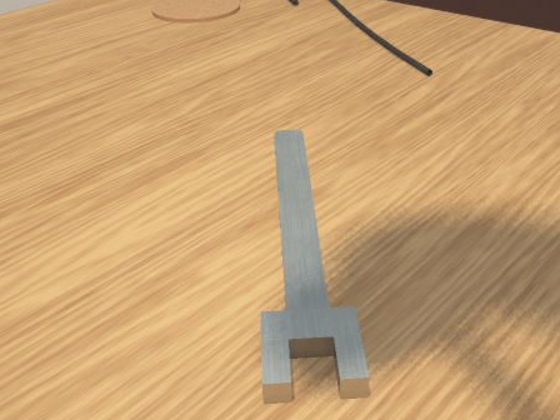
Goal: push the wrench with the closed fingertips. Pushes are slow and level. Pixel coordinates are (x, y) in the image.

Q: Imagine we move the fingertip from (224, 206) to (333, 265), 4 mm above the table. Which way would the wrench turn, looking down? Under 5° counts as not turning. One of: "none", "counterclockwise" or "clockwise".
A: none
